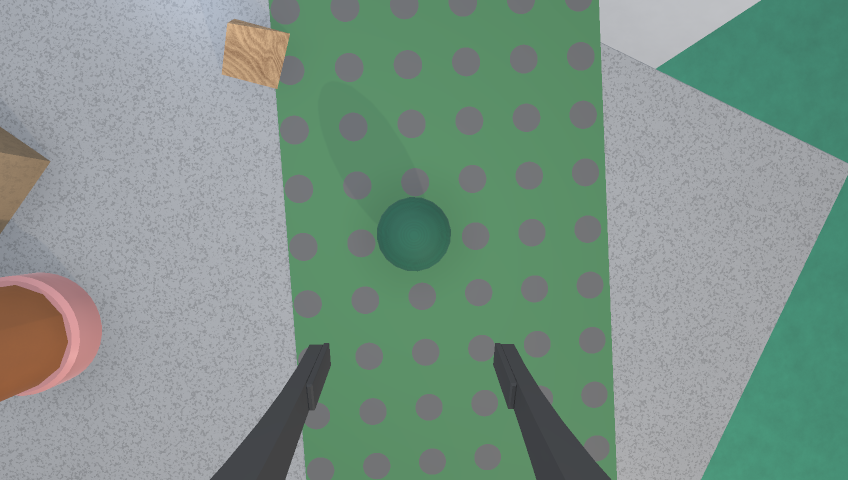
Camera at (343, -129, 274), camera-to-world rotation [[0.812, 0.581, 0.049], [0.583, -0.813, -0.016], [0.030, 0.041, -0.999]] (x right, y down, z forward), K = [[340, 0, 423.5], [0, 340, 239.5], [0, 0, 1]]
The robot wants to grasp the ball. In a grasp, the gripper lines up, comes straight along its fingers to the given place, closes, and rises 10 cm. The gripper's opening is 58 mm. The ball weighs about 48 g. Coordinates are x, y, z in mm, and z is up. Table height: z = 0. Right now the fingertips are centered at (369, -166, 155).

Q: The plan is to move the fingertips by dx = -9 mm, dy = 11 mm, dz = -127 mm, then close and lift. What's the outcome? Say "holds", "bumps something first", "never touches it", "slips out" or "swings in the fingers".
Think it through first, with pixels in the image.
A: Open fingertips: (371, 268) and (450, 269)
Their height above the table: 28 mm
Way in: clear.
The fingers overlap it by 10 mm from their tips.
They meet a corner or a slope.
That's too steep for friction to hold.
Answer: slips out

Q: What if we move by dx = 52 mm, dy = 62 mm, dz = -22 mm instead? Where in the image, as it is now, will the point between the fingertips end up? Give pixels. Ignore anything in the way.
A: (597, 286)

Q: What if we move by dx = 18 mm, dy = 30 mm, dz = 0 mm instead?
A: (503, 313)
